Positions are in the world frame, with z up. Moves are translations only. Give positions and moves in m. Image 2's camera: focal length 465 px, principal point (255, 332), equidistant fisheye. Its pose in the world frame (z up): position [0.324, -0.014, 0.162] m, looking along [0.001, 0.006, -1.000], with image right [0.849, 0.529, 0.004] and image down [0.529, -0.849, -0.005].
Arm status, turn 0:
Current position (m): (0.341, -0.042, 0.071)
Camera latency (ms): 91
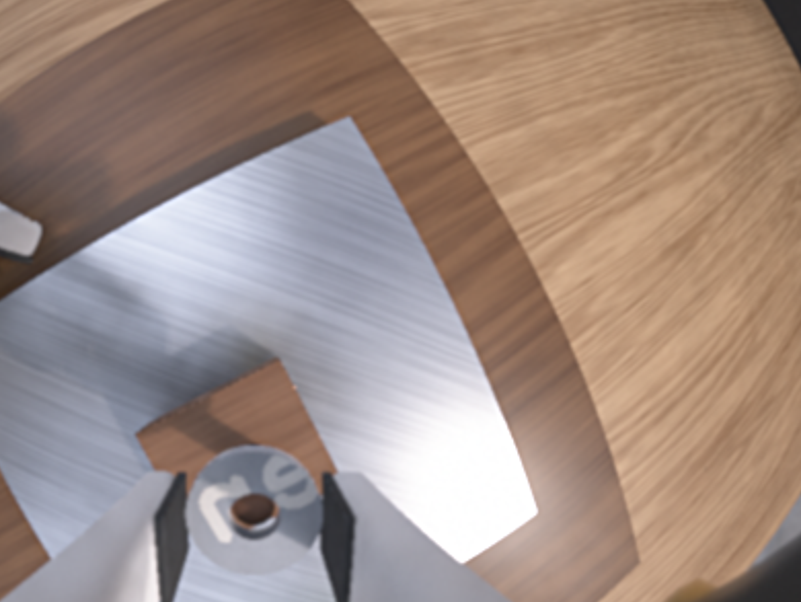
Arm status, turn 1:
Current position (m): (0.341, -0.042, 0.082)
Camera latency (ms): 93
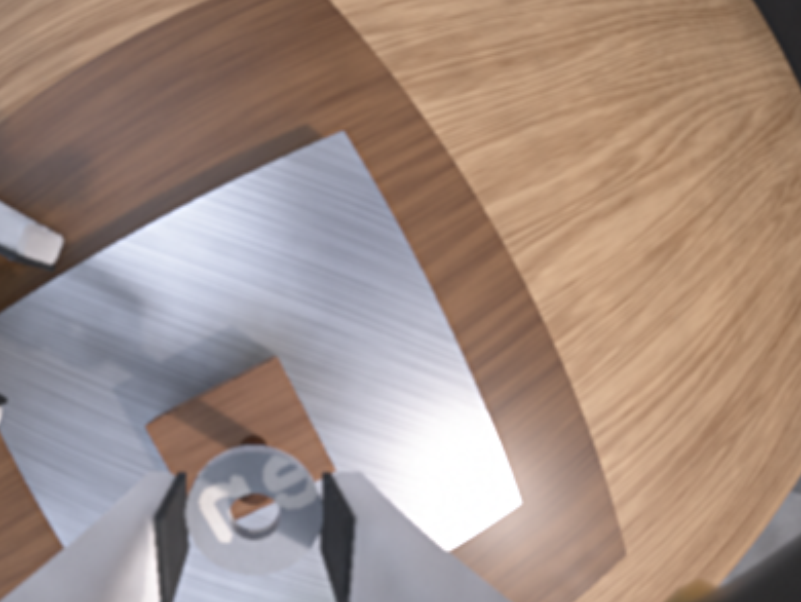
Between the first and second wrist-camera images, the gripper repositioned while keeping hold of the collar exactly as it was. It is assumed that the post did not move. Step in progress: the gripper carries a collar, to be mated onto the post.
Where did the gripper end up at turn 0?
(0.341, -0.042, 0.071)
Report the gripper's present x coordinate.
0.341
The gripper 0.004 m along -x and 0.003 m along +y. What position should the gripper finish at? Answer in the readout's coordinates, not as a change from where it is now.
(0.337, -0.039, 0.082)
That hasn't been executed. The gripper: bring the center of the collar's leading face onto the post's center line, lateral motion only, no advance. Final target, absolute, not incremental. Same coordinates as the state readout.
(0.341, -0.042, 0.082)
